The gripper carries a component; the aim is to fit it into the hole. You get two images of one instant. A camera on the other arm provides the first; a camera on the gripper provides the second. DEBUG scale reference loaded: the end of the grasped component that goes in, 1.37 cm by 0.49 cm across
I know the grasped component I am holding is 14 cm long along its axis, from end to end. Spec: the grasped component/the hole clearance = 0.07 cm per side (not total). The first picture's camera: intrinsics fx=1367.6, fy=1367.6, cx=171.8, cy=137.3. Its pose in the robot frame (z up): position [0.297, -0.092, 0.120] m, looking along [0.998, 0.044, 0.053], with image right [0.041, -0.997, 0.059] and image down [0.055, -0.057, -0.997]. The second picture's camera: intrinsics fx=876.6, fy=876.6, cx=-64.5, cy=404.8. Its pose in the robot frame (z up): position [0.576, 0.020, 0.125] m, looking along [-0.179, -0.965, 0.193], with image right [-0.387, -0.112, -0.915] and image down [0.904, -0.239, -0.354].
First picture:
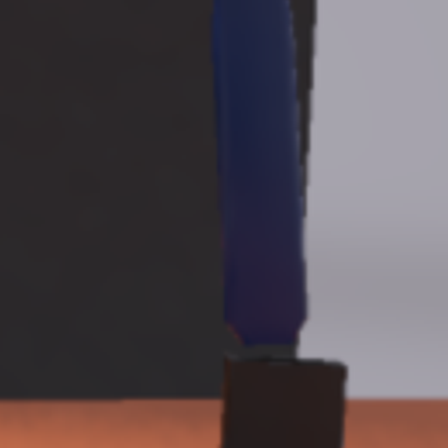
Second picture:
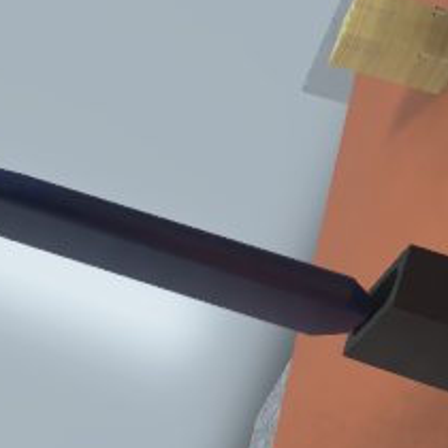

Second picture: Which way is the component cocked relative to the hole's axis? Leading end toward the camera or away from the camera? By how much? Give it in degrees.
7° away
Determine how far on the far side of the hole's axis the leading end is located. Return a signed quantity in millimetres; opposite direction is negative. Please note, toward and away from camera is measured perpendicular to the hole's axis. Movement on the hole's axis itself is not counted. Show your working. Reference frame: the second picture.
The second picture: leading end at (358, 316), hole at (374, 303)
The first picture: leading end at (268, 344), hole at (285, 360)
Let g be the gap along the axis, d the offset away from the second picture's camera, and s the offset downward in the second picture
s ≈ 2.4 mm
In the second picture it looks 1.1 mm out along the axis: 0.98 g + 0.2 d = 1.1
In the first picture it looks -2.9 mm across the axis (right is positive): 0.92 d + 0.38 s = -2.9
Solving: g = 2.0 mm, d = -4.1 mm
Answer: -4.1
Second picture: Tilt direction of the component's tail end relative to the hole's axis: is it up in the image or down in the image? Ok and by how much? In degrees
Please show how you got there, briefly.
Leading end at (358, 316)
30 mm back along its center line: (149, 250)
If it were straight, that would be at (149, 247)
The difference has a component of 2.7 px down in the image
At about 7.22 px/mm, that's 2.7 / 7.22 = 0.4 mm
Its tail end leans asin(0.4 / 30) = 1° that way, so its leading end points up in the image
Answer: 1° down
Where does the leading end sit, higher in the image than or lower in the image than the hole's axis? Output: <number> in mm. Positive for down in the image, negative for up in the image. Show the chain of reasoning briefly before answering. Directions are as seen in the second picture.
Leading end at (358, 316), hole at (374, 303)
Gap along the axis ≈ 1.9 mm
Pushed straight in, it lands at (373, 321)
Its miss has a component of 17.8 px down in the image
Scale that way ≈ 7.45 px/mm
Offset = 17.8 / 7.45 = 2.4 mm
Answer: +2.4
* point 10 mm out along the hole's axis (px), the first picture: (288, 297)
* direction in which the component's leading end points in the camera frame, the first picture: [0.04, 0.99, -0.12]
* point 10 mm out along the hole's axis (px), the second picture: (303, 280)
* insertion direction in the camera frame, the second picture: [0.92, 0.35, -0.19]
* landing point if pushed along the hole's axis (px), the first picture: (267, 356)
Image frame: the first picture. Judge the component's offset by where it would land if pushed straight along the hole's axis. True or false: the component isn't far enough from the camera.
False
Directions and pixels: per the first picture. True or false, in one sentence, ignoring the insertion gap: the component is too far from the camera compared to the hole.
True, it is too far from the camera.
